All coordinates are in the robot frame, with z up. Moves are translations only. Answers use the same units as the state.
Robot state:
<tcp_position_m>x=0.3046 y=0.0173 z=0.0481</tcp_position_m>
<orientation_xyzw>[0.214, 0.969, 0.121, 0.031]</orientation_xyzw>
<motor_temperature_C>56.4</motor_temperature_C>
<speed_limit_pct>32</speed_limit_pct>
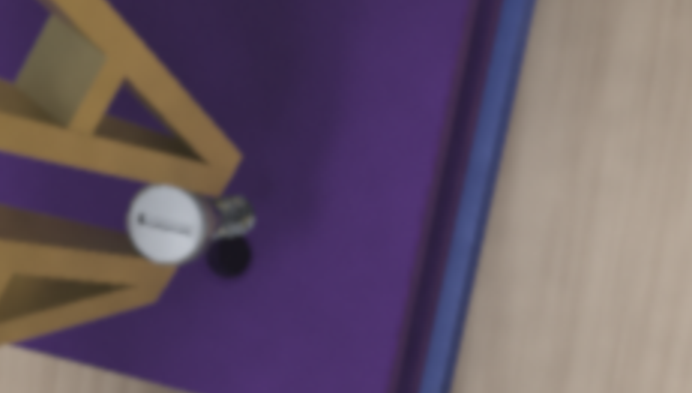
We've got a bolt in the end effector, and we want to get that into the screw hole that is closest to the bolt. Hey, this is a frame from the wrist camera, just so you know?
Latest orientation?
[0.214, 0.969, 0.121, 0.031]
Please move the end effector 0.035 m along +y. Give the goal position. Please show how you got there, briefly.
Now at x=0.3046 y=0.0173 z=0.0481
Move by x=0.0000 y=0.0350 z=0.0000
x: 0.3046 + 0.0000 = 0.3046
y: 0.0173 + 0.0350 = 0.0523
z: 0.0481 + 0.0000 = 0.0481
So: x=0.3046 y=0.0523 z=0.0481
